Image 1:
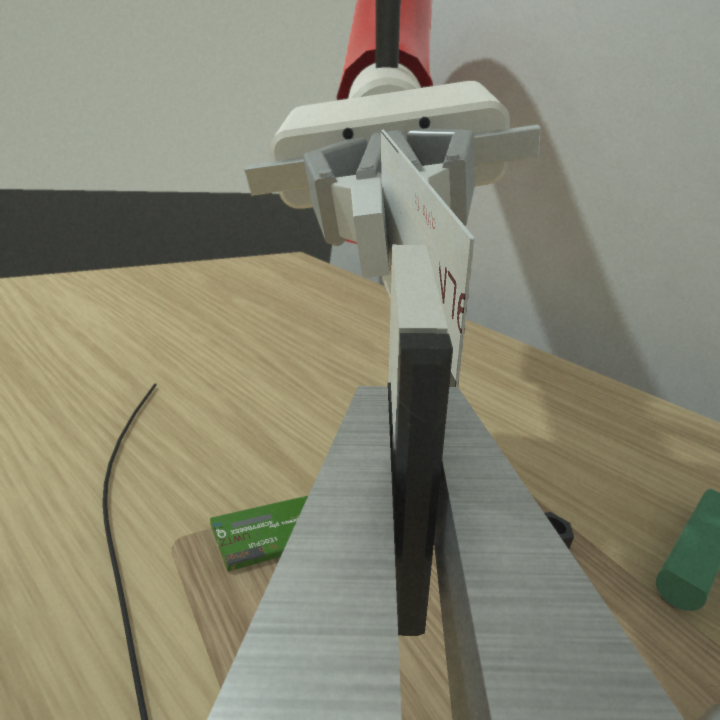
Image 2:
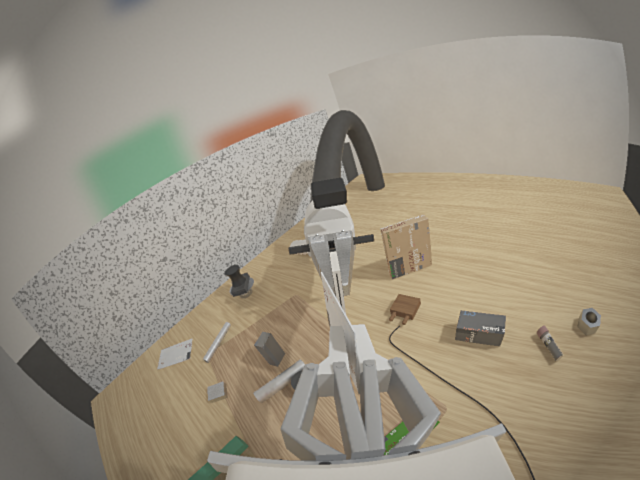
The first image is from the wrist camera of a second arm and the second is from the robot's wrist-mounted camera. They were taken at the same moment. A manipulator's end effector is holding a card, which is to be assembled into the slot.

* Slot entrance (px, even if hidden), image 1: (403, 375)
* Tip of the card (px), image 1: (460, 352)
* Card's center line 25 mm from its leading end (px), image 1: (429, 296)
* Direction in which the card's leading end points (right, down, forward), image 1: [0.17, 0.59, -0.79]
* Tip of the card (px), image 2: (325, 300)
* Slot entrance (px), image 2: (340, 299)
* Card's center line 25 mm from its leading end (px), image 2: (332, 315)
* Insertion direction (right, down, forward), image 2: [-0.03, -0.40, 0.92]
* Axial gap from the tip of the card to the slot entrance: 3 mm
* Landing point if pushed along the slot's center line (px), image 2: (325, 297)
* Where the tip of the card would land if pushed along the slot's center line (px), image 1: (462, 359)

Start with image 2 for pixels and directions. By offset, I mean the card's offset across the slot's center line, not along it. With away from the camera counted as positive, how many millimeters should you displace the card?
4 mm

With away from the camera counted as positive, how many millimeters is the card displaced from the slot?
-4 mm

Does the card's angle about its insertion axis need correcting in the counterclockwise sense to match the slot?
Yes.

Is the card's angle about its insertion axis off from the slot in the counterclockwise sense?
No.

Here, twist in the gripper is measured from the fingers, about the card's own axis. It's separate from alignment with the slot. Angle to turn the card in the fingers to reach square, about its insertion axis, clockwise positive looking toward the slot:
+6°

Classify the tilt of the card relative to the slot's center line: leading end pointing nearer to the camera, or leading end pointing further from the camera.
Further

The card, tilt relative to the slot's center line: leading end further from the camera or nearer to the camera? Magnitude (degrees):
7° further
